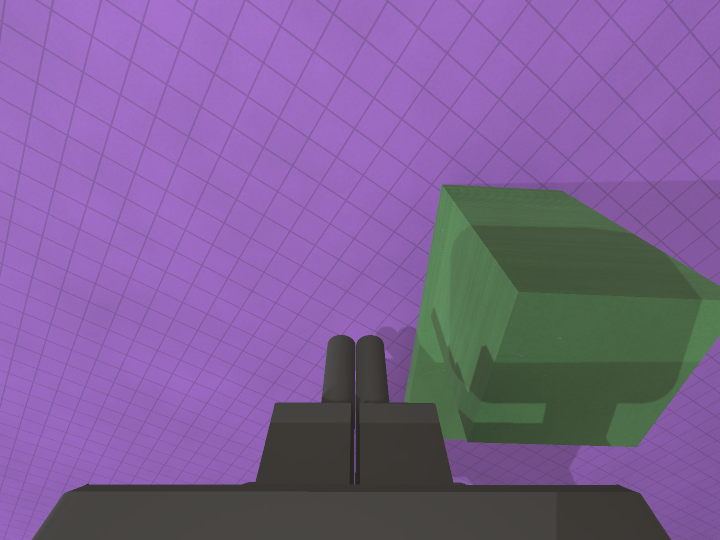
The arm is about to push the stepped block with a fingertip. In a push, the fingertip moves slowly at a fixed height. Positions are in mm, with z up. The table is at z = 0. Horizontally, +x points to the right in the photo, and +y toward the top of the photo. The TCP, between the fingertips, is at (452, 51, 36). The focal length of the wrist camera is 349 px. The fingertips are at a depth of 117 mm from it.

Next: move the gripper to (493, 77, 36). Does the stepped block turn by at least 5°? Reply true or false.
true

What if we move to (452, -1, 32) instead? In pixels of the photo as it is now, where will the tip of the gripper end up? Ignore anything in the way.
(356, 432)

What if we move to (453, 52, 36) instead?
(358, 343)
